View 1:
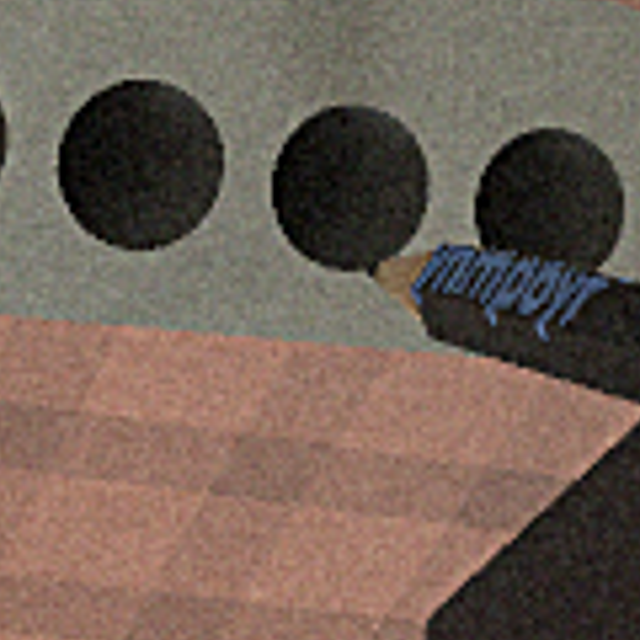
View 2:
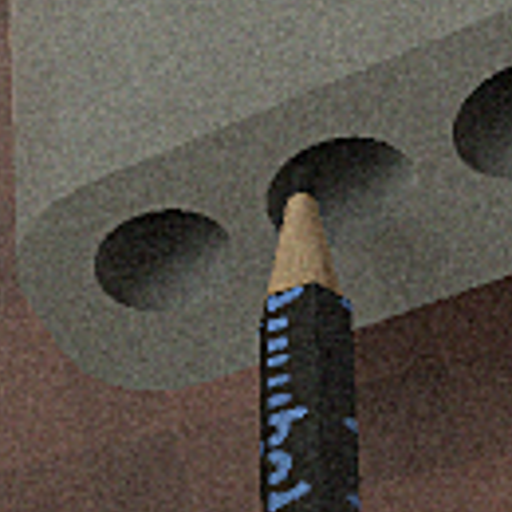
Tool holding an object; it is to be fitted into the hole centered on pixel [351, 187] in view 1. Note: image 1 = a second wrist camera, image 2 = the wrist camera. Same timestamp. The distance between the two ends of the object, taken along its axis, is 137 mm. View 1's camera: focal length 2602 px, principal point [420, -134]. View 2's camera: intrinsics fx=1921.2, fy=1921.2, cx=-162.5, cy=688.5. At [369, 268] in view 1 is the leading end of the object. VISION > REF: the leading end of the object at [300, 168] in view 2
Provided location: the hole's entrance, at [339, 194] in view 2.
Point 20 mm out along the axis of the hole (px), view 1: [444, 204]
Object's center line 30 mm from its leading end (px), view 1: [557, 319]
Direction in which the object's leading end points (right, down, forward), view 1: [-0.40, 0.04, 0.92]
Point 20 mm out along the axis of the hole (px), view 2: [368, 374]
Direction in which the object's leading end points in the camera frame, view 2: [0.10, -0.85, 0.52]
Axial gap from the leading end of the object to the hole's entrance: 1.6 mm
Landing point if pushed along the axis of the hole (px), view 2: [298, 155]
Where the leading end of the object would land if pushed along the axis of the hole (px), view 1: [362, 267]
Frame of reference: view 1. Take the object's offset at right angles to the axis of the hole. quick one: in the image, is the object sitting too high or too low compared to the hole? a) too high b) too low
b
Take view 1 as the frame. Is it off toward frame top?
No
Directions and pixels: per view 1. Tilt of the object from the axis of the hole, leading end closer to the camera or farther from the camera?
Closer
